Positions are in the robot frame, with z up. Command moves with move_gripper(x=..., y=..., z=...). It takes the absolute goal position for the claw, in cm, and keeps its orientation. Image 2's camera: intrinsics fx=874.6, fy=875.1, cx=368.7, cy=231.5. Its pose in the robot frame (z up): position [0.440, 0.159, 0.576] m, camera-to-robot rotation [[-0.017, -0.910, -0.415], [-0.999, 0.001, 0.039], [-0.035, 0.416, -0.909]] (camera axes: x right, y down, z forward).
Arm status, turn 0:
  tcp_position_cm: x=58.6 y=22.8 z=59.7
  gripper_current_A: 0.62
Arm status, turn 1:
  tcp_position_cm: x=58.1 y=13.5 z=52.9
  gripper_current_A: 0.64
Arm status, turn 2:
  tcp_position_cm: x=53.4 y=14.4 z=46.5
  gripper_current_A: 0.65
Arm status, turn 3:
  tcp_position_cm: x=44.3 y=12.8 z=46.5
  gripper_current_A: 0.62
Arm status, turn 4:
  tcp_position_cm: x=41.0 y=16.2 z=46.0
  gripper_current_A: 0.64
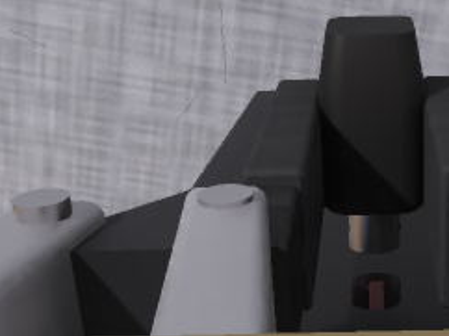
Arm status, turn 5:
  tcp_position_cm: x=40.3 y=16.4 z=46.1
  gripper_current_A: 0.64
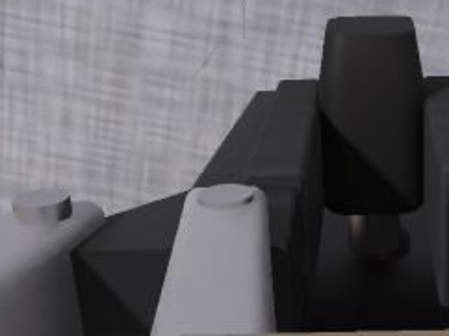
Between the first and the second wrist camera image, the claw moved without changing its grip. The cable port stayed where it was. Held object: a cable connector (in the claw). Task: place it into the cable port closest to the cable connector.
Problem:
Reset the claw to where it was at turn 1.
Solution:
move_gripper(x=58.1, y=13.5, z=52.9)

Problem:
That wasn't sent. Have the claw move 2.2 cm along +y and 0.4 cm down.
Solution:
move_gripper(x=40.3, y=18.6, z=45.7)
